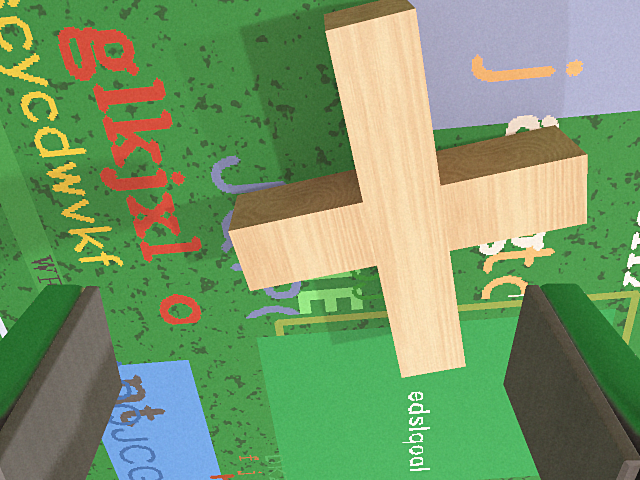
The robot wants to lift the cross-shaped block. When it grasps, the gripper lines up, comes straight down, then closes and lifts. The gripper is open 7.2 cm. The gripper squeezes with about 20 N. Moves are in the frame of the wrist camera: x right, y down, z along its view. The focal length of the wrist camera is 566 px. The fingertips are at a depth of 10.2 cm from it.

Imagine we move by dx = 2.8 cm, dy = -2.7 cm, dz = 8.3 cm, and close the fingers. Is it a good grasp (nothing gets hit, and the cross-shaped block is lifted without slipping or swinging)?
No

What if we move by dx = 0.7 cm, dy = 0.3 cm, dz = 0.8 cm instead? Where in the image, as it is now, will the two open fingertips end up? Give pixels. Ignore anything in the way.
[163, 348] and [534, 347]

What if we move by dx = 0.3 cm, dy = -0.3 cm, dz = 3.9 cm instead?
[184, 299] and [473, 299]

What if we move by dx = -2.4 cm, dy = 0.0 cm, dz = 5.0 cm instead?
[91, 305] and [360, 304]
